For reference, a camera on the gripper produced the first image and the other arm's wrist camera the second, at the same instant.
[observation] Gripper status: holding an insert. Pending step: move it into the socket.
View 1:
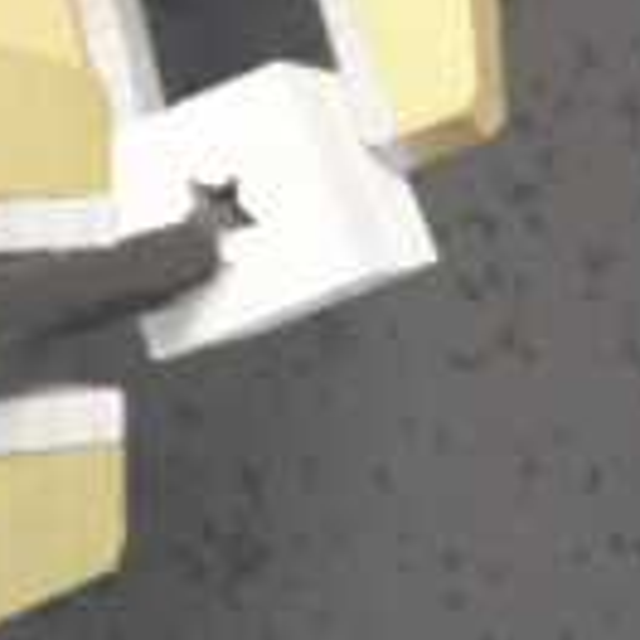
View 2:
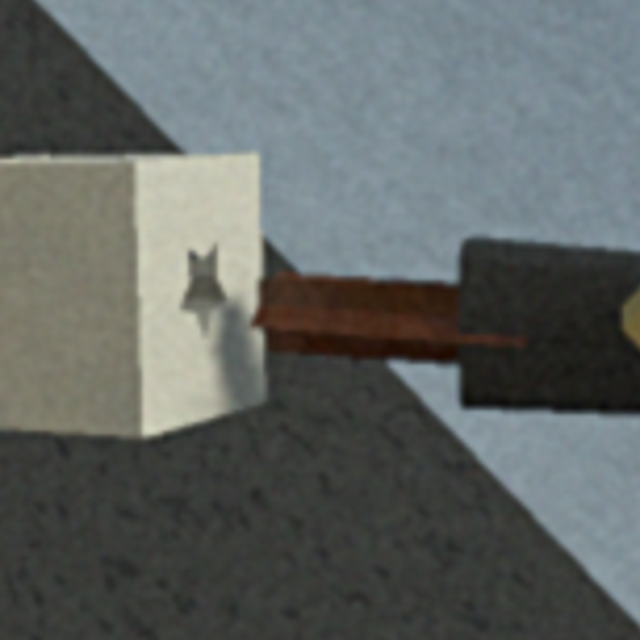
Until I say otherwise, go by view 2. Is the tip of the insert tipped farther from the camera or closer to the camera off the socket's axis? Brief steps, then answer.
Tip at (266,309)
10 mm back along its center line: (477,323)
If it were straight, that would be at (475,314)
The difference has a component of 2.7 px farther from the camera
At about 8.52 px/mm, that's 2.7 / 8.52 = 0.3 mm
Its rear end leans asin(0.3 / 10) = 2° that way, so its tip points closer to the camera
So: Closer
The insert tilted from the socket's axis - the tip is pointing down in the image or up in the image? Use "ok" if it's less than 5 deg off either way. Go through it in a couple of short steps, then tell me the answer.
Tip at (266,309)
10 mm back along its center line: (477,323)
If it were straight, that would be at (475,314)
The difference has a component of 8.6 px down in the image
At about 23.27 px/mm, that's 8.6 / 23.27 = 0.4 mm
Its rear end leans asin(0.4 / 10) = 2° that way, so its tip points up in the image
So: ok
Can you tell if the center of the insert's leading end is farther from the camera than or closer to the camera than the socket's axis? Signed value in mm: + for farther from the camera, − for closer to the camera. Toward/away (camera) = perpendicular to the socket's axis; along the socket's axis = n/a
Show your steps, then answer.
View 2: tip at (266,309), socket at (203,288)
View 1: tip at (200,258), socket at (216,212)
Let g be the gap along the axis, d the offset away from view 2's camera, and s the offset downward in view 2
s ≈ 0.9 mm
In view 2 it looks 2.9 mm out along the axis: 0.88 g + 0.48 d = 2.9
In view 1 it looks 2.3 mm across the axis (down is positive): 0.98 d + 0.22 s = 2.3
Solving: g = 2.1 mm, d = 2.1 mm
So: 2.1
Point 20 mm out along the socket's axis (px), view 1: (100,219)
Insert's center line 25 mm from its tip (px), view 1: (26,304)
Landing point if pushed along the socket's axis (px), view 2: (225,308)
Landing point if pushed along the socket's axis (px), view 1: (211,257)
